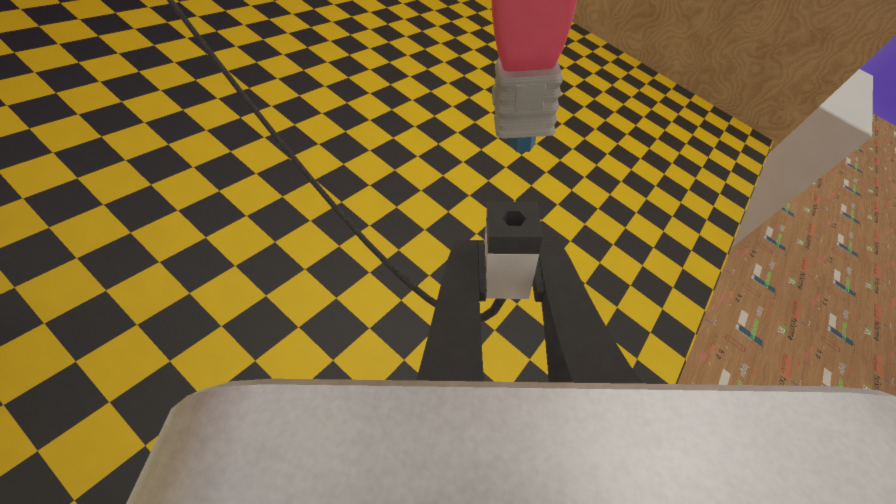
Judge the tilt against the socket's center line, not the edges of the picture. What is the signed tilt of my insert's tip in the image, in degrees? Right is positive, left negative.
3°
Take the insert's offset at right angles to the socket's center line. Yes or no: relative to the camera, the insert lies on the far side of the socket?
Yes
